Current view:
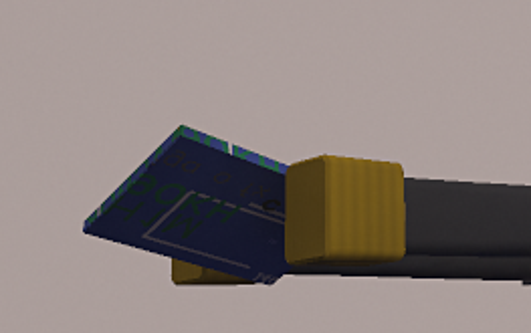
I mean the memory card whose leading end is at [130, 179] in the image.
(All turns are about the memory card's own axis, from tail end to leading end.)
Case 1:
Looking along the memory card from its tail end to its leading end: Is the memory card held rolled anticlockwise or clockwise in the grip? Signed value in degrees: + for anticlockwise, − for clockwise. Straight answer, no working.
-27
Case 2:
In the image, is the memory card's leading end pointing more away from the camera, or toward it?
Toward
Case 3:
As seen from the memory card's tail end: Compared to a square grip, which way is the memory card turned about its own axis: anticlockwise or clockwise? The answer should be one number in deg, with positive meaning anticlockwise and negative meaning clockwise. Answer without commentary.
-27
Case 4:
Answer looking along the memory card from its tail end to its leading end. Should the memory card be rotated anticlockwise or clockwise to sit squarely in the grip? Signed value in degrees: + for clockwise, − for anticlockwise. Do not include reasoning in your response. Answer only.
-27
